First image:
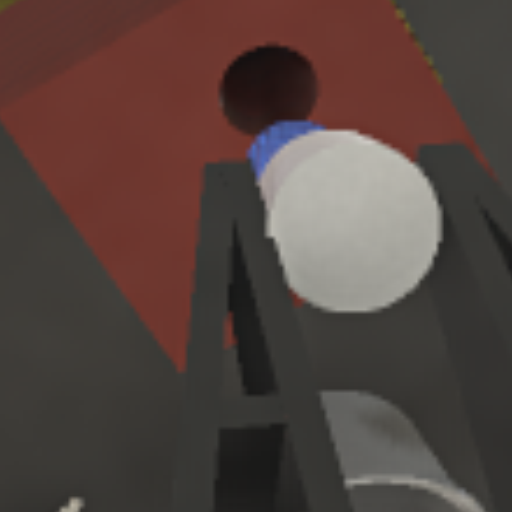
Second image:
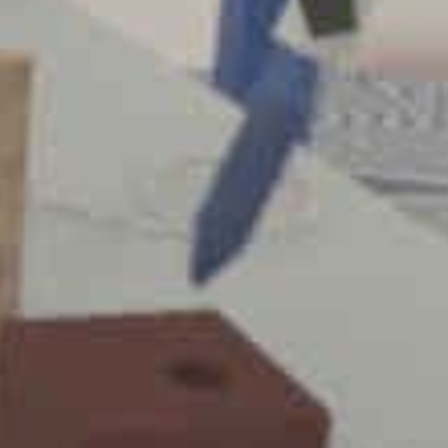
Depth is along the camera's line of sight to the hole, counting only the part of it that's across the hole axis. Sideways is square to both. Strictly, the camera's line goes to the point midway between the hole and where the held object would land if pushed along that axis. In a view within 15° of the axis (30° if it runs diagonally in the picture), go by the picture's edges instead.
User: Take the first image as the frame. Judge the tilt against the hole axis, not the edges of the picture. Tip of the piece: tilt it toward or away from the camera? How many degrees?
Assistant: Toward, 19°
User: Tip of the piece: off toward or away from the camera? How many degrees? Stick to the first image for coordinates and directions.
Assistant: Away, 19°
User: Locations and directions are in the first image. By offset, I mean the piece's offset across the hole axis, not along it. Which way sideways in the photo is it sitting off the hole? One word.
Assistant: left
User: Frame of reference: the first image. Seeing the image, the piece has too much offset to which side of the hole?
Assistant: The left
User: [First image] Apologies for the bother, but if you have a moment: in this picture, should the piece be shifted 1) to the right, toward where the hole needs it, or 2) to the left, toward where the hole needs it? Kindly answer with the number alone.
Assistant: 1
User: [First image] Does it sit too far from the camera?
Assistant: Yes.
